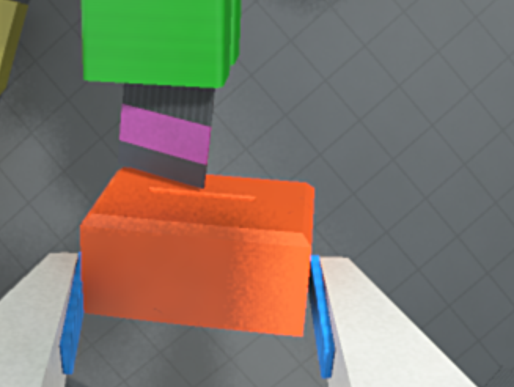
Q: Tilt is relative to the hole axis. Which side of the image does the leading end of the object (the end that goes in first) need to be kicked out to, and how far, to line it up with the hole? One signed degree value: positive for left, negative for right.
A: -3.4°
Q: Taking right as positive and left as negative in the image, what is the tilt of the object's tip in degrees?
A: -3.4°
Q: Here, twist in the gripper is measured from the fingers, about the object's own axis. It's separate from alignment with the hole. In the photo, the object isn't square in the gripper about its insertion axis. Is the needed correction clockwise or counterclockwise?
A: Counterclockwise
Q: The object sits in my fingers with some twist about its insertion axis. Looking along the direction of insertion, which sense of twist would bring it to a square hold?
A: Counterclockwise
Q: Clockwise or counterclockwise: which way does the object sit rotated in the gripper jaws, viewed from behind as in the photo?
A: Clockwise
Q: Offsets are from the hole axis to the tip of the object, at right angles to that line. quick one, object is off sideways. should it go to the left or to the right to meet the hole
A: to the right
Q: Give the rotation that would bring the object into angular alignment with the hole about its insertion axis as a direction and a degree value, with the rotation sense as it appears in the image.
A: anticlockwise 18.8 deg
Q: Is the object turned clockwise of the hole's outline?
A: Yes.
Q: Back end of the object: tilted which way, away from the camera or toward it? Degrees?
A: Toward the camera, 2.2°
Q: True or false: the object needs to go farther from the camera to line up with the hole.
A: False
